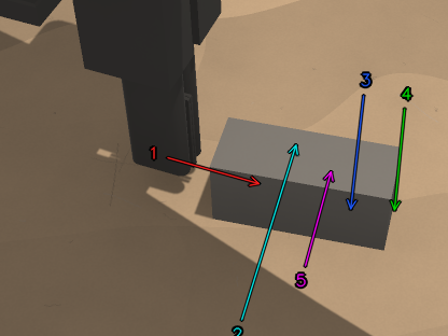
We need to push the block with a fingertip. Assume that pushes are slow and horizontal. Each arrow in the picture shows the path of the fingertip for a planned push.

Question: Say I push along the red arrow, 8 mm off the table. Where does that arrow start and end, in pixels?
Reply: From [167, 157] to [258, 183]

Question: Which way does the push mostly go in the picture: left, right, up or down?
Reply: right

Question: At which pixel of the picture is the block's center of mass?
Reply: [306, 183]

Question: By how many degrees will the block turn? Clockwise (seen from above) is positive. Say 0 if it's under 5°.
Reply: 0
